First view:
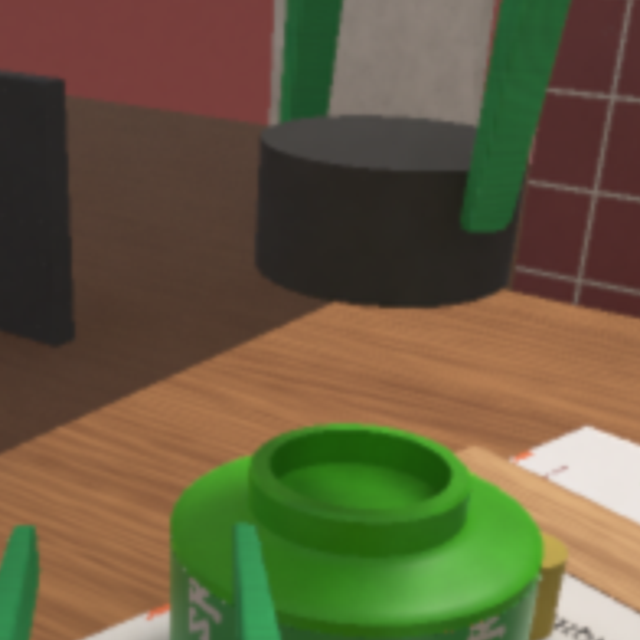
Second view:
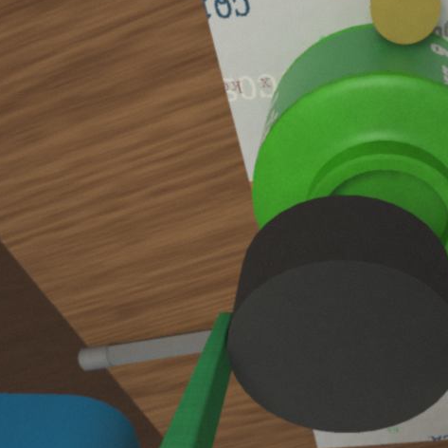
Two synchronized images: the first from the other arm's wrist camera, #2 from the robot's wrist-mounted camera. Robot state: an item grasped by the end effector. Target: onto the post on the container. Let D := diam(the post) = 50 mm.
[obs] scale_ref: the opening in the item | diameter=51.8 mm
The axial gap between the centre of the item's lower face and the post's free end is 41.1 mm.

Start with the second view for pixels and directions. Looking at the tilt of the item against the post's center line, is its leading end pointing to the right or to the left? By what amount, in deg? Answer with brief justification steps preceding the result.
Leading end at (347, 286)
20 mm back along its center line: (346, 337)
If it were straight, that would be at (345, 337)
The difference has a component of 1.3 px to the right
At about 4.17 px/mm, that's 1.3 / 4.17 = 0.3 mm
Its back end leans asin(0.3 / 20) = 1° that way, so its leading end points to the left
Final answer: 1° left

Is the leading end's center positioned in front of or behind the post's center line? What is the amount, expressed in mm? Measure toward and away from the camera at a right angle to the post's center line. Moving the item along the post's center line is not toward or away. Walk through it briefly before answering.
The second view: leading end at (347, 286), post at (384, 228)
The first view: leading end at (380, 267), post at (359, 466)
Let g be the gap along the axis, d the offset away from the second view's camera, and s the offset to the right in the second view
s ≈ -10.1 mm
In the second view it looks 14.7 mm out along the axis: 0.55 g + 0.83 d + 0.03 s = 14.7
In the first view it looks 43.0 mm out along the axis: 0.91 g - 0.28 d - 0.32 s = 43.0
Solving: g = 40.9 mm, d = -9.0 mm
Final answer: 9.0 mm in front
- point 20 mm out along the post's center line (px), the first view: (367, 382)
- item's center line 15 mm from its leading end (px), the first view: (387, 196)
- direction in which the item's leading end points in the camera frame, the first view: [-0.02, 0.86, 0.51]
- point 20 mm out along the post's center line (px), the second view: (384, 267)
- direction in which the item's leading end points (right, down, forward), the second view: [-0.02, -0.67, 0.75]
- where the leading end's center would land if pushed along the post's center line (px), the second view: (351, 202)
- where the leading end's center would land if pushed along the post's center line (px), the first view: (363, 441)
